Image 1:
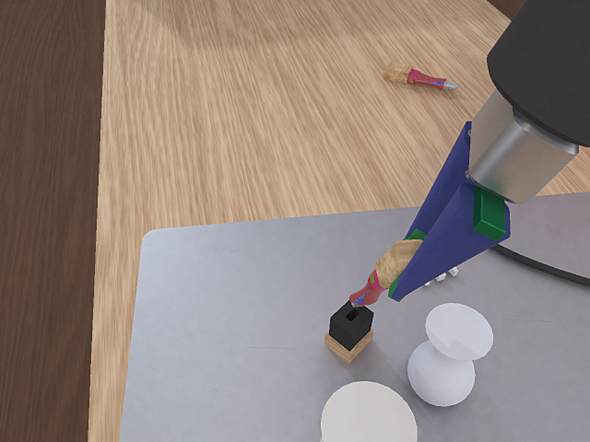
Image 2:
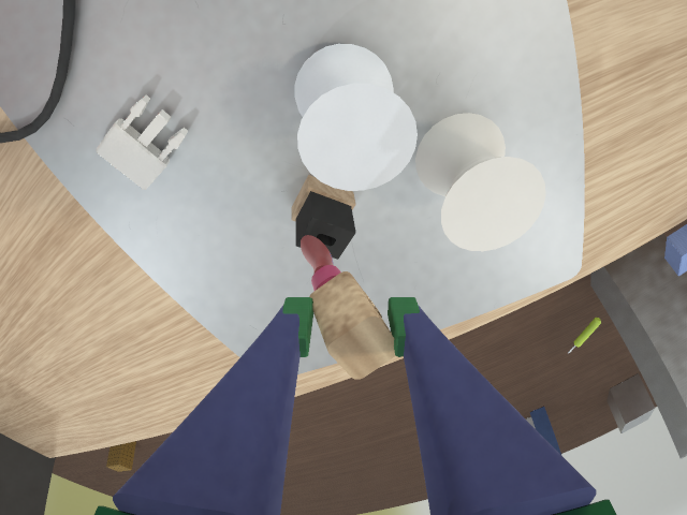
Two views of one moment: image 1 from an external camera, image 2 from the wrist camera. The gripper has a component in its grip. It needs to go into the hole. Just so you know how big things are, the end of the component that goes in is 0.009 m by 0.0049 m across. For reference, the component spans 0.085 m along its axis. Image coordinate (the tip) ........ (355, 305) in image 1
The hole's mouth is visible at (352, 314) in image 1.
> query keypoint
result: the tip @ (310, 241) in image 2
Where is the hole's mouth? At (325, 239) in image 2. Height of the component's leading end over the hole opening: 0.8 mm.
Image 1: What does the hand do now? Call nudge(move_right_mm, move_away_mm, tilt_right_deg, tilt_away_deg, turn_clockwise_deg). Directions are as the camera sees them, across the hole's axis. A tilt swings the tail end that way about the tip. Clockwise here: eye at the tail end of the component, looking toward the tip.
nudge(-0.9, -7.0, -18, 12, -33)
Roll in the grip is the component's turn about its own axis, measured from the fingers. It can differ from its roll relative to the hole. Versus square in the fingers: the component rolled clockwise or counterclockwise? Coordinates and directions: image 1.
Counterclockwise
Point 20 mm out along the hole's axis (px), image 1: (355, 297)
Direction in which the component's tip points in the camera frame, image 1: [-0.26, 0.46, 0.85]
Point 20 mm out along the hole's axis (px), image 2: (328, 269)
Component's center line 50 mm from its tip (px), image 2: (335, 290)
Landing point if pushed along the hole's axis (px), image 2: (310, 240)
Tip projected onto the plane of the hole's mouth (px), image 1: (355, 306)
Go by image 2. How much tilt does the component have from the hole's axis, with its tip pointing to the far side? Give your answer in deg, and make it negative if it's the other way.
19
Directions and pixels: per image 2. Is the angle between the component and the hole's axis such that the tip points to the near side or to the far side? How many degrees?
Far side, 19°
